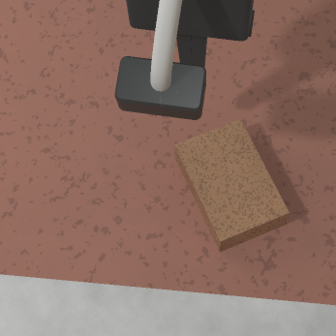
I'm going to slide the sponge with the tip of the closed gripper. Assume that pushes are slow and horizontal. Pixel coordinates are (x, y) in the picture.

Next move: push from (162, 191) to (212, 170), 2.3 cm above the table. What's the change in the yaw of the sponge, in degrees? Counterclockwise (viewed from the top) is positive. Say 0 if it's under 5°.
-20
